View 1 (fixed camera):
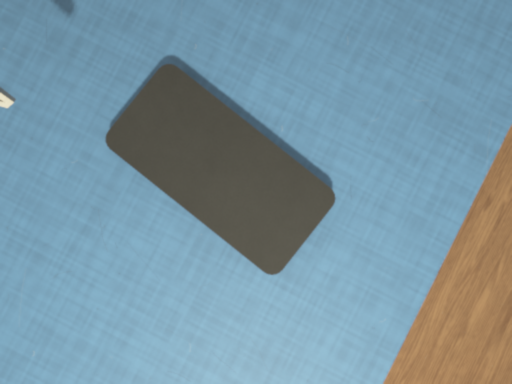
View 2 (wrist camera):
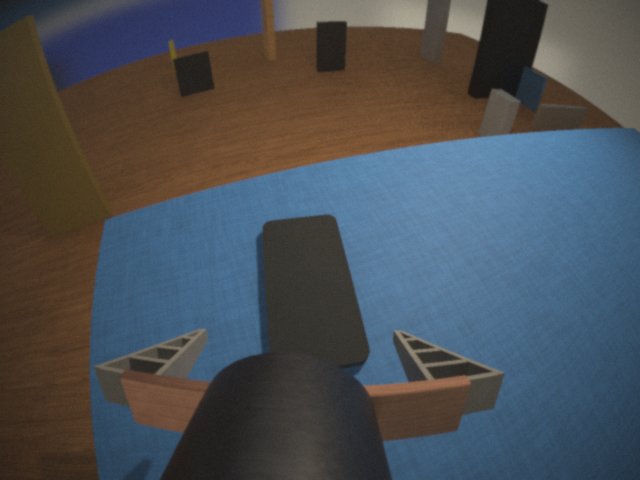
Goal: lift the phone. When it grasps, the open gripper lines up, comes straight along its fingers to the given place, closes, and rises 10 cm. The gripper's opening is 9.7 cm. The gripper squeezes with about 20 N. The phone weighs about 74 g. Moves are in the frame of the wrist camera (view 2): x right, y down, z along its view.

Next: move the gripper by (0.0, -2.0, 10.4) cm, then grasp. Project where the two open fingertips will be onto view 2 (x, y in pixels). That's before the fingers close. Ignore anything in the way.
(249, 275) and (365, 275)

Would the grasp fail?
No
